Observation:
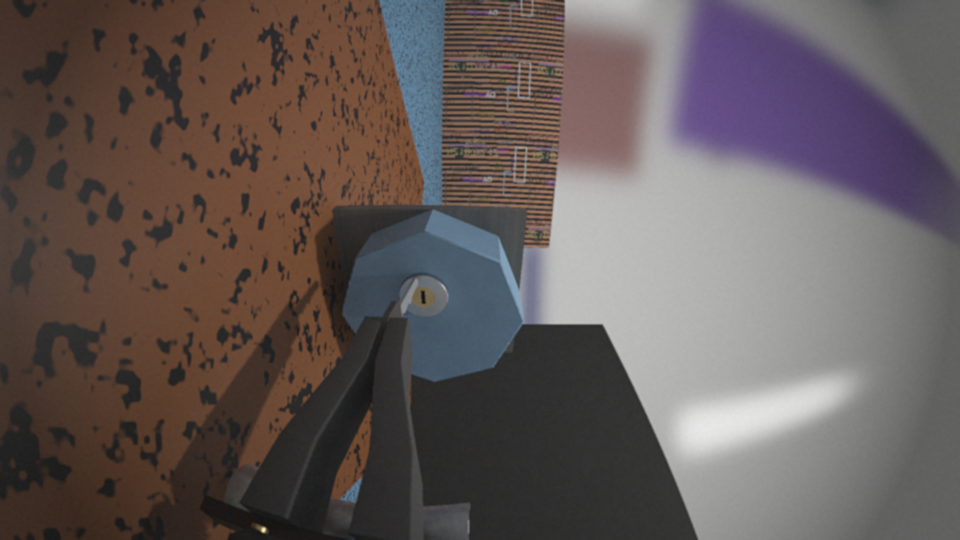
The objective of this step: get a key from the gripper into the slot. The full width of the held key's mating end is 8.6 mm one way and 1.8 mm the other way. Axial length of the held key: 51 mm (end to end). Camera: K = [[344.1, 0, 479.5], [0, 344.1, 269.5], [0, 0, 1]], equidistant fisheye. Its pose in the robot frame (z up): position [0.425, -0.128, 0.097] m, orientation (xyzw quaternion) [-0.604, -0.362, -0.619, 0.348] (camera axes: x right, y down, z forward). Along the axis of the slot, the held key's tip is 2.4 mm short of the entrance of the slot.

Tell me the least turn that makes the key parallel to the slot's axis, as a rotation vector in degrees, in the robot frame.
[-7, 0, 1]

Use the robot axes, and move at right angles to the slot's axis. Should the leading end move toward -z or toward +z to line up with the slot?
+z

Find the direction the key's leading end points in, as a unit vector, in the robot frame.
[0.01, 0.99, 0.12]

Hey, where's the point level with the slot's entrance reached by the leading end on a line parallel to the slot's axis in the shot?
(417,279)

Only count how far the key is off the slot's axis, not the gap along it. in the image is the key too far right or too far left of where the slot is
too far left

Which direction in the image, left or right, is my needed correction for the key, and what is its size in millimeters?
Right, 6 mm

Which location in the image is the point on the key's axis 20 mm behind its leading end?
(405,301)

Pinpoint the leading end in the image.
(416,281)

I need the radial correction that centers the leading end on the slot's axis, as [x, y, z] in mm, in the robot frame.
[11.9, 0.0, 2.8]

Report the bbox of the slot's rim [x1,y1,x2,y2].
[420, 290, 425, 304]

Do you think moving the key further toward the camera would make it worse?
Yes

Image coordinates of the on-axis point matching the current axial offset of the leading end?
(422,299)

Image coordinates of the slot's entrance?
(423,297)

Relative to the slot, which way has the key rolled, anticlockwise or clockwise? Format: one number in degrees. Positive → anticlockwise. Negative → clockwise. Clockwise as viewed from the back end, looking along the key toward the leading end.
0.8

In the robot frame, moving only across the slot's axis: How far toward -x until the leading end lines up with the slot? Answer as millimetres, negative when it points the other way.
-12
